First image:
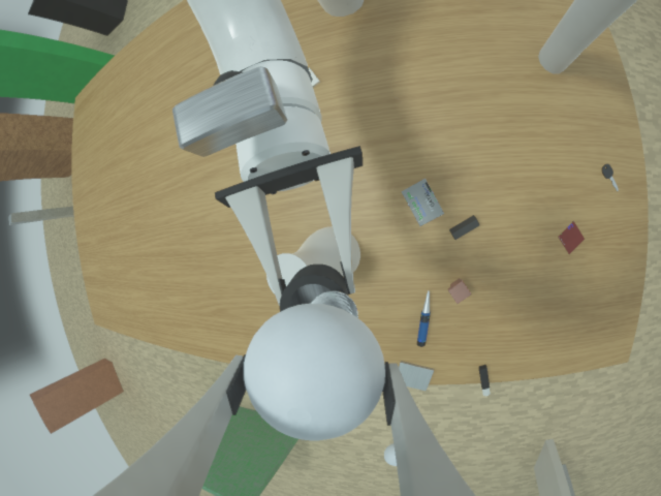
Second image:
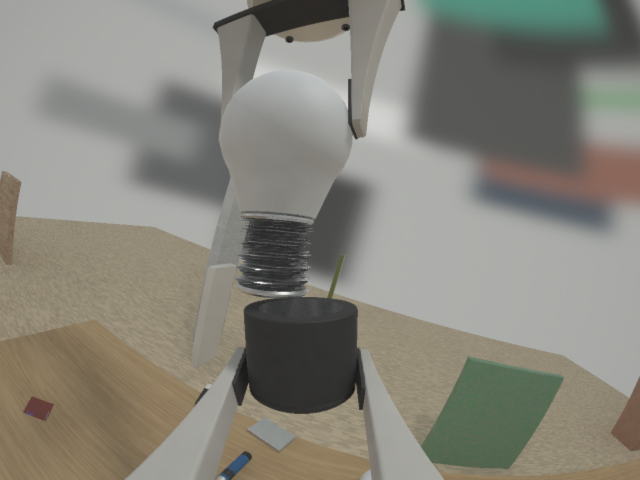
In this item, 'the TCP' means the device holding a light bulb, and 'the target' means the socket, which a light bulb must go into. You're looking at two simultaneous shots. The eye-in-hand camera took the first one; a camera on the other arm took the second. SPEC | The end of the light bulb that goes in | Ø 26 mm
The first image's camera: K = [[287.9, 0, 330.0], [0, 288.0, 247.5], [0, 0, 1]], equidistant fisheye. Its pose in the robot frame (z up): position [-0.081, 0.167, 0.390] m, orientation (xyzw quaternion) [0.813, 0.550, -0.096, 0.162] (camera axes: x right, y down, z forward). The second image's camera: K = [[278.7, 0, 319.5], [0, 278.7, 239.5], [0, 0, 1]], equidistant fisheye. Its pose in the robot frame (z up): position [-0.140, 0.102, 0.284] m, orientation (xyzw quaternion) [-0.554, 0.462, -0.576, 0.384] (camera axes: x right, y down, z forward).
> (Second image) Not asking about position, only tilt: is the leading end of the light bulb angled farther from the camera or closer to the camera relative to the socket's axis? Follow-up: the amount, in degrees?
1° farther
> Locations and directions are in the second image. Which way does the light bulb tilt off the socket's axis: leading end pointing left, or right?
left
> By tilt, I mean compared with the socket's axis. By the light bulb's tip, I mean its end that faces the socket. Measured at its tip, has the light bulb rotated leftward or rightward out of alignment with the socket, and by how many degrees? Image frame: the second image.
Leftward, 5°
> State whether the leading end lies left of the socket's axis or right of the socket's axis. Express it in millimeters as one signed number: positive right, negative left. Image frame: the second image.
-9.6
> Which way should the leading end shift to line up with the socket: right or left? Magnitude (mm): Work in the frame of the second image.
9.6 mm right
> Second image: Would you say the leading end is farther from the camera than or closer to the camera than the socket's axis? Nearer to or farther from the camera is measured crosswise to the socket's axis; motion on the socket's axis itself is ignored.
farther
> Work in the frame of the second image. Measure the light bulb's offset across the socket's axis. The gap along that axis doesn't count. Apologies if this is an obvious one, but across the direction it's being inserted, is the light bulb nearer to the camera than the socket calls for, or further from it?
further
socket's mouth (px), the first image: [313, 308]
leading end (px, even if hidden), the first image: [333, 313]
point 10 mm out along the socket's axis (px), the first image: [311, 315]
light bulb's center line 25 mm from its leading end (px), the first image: [327, 334]
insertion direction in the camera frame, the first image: [0.04, -0.14, 0.99]
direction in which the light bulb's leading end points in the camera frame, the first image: [0.13, -0.15, 0.98]
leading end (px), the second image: [271, 291]
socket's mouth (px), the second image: [300, 306]
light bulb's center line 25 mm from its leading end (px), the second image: [277, 218]
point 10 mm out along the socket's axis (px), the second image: [300, 277]
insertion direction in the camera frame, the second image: [0.01, 1.00, -0.02]
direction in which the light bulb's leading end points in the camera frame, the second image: [-0.08, 1.00, -0.01]
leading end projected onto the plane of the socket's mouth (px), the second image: [272, 304]
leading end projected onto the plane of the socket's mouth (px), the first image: [334, 310]
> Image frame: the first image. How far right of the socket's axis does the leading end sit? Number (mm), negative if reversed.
10.8
